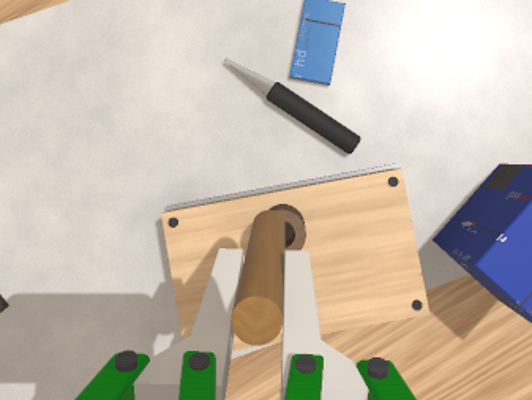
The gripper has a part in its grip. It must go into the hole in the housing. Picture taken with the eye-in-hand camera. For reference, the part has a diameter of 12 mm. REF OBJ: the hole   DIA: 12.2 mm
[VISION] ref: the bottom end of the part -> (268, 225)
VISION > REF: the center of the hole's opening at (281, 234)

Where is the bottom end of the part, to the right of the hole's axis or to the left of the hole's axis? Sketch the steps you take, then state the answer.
Tip at (268, 225), hole at (281, 234)
Gap along the axis ≈ 40.8 mm
Pushed straight in, it lands at (273, 214)
Its miss has a component of 8.0 px left
Scale that way ≈ 2.27 px/mm
Offset = 8.0 / 2.27 = 3.5 mm
Answer: Left

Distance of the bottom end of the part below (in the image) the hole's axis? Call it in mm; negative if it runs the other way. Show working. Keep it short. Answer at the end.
Tip at (268, 225), hole at (281, 234)
Gap along the axis ≈ 40.8 mm
Pushed straight in, it lands at (273, 214)
Its miss has a component of 20.1 px toward the top of the picture
Scale that way ≈ 2.29 px/mm
Offset = 20.1 / 2.29 = 8.8 mm
Answer: -8.8

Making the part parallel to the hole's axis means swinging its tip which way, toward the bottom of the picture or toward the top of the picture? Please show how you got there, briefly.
Tip at (268, 225)
50 mm back along its center line: (262, 279)
If it were straight, that would be at (260, 248)
The difference has a component of 31.7 px toward the bottom of the picture
At about 3.68 px/mm, that's 31.7 / 3.68 = 8.6 mm
Its tail end leans asin(8.6 / 50) = 10° that way, so its tip points toward the top of the picture
Answer: Down

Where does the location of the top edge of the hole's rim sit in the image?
(281, 220)

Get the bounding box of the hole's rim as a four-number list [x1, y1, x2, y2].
[267, 220, 295, 248]

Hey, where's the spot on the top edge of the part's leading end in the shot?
(268, 209)

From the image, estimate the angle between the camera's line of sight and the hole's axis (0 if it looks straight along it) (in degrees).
8

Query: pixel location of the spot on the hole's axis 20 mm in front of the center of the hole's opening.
(280, 241)

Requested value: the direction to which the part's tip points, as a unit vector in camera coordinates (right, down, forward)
[-0.01, -0.11, 0.99]
